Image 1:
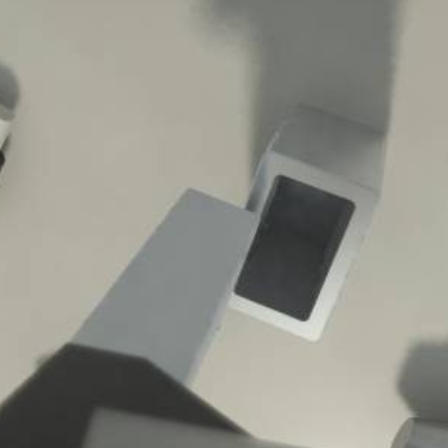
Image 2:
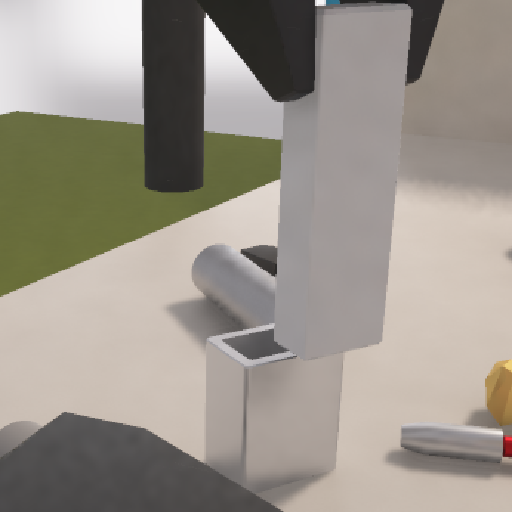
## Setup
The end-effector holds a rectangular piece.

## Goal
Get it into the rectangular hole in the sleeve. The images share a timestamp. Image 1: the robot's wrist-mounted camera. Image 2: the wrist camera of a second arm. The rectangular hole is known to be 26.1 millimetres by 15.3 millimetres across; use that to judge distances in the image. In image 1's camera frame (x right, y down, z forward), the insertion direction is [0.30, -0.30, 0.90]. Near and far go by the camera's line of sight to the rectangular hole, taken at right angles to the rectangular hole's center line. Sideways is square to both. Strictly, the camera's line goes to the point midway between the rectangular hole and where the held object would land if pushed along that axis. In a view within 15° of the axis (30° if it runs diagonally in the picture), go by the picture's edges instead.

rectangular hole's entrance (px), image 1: [292, 249]
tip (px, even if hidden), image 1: [204, 257]
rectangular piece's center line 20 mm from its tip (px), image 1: [177, 303]
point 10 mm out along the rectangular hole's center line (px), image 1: [284, 271]
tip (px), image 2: [327, 344]
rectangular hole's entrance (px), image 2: [274, 340]
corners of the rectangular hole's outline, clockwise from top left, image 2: [220, 340], [297, 322], [329, 341], [250, 360]
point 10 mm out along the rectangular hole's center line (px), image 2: [276, 307]
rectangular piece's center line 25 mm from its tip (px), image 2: [333, 256]
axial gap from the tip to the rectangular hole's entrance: 3.3 mm
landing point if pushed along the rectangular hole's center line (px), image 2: [326, 355]
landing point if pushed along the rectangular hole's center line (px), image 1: [207, 251]
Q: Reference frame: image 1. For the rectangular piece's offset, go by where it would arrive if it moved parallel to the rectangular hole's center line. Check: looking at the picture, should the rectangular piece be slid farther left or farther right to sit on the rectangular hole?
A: Farther right
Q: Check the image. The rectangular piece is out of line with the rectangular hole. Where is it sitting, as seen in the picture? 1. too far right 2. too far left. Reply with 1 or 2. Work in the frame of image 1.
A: 2
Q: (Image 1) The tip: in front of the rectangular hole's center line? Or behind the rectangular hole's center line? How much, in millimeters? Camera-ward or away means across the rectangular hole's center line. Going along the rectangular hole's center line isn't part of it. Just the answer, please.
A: behind, 7.7 mm
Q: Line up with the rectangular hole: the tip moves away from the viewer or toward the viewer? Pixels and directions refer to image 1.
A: toward
